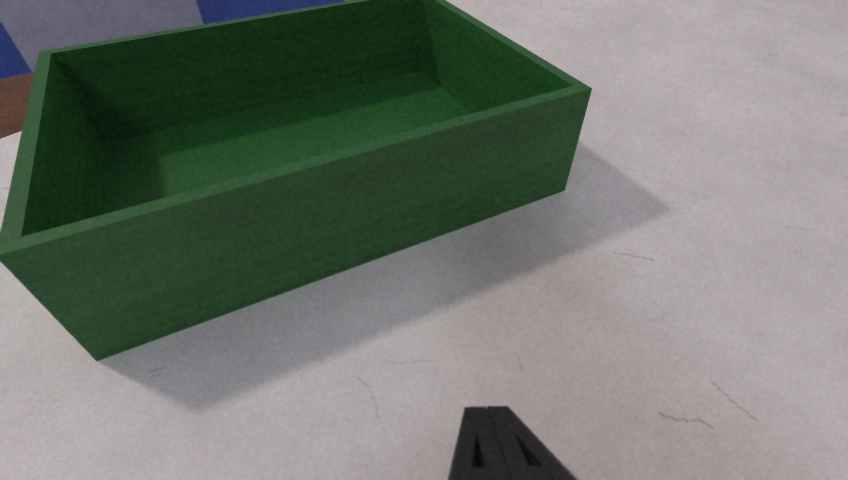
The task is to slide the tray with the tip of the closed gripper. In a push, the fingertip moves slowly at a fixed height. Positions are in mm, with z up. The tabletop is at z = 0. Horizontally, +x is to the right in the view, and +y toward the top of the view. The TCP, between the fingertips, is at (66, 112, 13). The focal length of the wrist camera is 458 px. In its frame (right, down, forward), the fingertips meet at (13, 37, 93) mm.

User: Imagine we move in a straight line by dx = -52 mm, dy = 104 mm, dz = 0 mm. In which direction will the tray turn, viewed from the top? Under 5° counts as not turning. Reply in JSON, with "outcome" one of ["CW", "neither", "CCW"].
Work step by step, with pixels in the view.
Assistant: The push goes from (486, 424) to (316, 142).
In the view, it goes mostly up.
The center of mass is at (310, 138).
The push's line passes through the center of mass.
Pushing up, through the center of mass, slides it with almost no turn.
Answer: {"outcome": "neither"}

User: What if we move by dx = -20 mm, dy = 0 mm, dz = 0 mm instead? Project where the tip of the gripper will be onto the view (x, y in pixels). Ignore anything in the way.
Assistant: (388, 424)

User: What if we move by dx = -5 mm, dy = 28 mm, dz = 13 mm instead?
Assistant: (459, 279)

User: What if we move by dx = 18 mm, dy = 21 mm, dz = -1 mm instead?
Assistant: (552, 336)

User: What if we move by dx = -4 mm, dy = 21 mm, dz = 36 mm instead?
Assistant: (468, 223)
